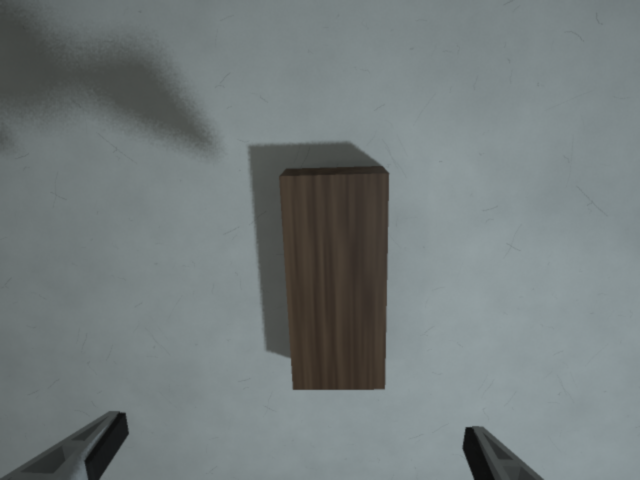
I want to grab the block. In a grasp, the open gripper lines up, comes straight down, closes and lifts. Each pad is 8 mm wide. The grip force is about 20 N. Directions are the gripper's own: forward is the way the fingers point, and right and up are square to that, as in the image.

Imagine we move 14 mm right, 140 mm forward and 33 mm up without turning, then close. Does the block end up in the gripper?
Yes.

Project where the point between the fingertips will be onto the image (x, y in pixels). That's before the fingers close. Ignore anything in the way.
(341, 209)

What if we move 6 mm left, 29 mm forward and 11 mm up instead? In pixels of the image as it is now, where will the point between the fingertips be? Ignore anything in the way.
(285, 340)

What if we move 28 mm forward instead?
(301, 369)
